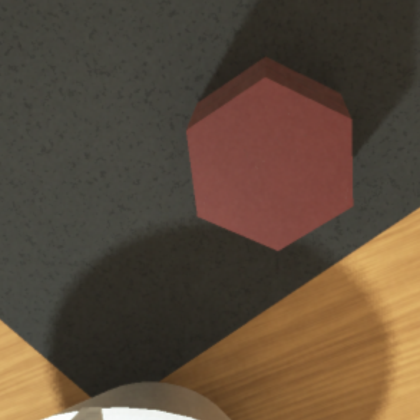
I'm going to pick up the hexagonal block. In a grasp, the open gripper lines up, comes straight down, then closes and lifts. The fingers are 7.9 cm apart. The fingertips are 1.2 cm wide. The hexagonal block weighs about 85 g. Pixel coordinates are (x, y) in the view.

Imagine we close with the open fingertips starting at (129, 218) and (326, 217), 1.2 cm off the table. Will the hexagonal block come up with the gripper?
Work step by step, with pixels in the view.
Way in: clear.
The fingers overlap it by 2.3 cm from their tips.
They meet a corner or a slope.
That's too steep for friction to hold.
Answer: No.
